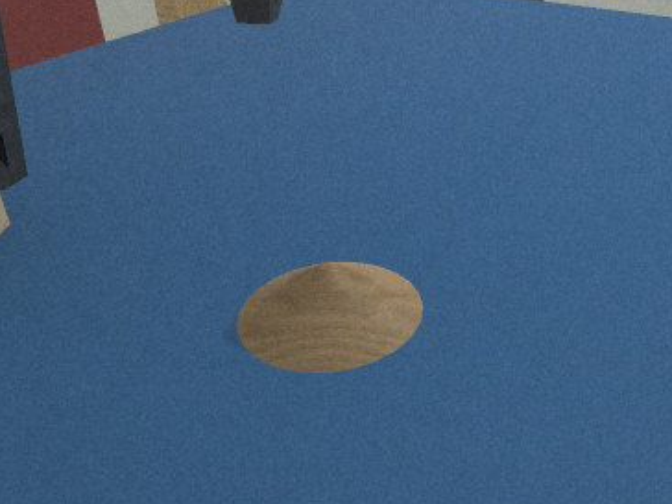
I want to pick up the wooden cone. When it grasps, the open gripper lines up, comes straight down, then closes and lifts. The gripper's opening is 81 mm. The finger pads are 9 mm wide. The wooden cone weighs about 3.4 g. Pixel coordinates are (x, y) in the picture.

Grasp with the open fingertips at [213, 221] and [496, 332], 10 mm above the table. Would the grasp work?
No.
